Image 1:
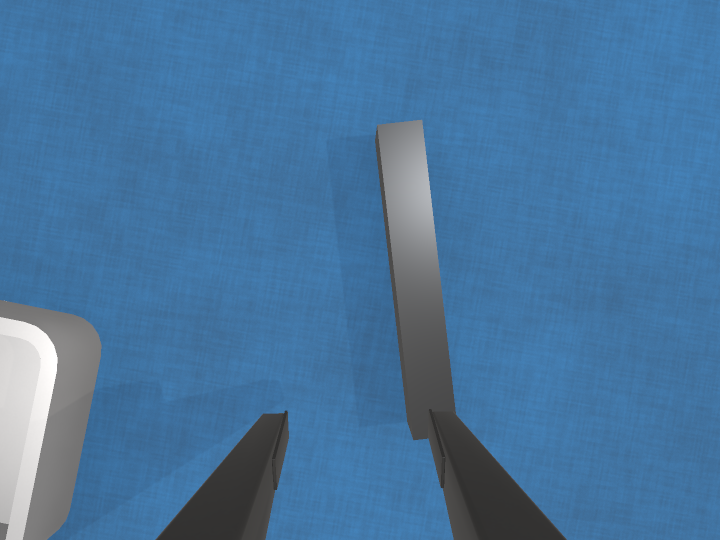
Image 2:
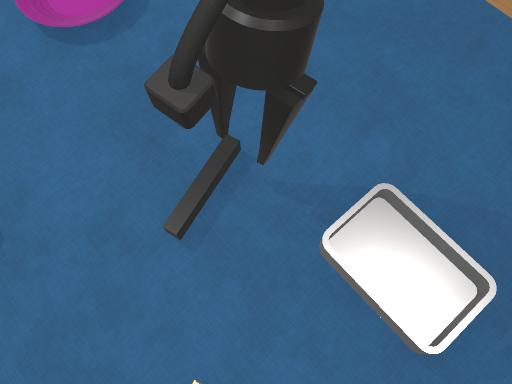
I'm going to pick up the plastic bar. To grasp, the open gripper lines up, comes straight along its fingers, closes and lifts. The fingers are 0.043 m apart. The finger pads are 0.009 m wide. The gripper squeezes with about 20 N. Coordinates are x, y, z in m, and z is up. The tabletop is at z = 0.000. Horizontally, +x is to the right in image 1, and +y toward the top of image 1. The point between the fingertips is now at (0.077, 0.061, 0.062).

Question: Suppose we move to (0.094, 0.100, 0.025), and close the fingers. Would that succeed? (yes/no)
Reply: no
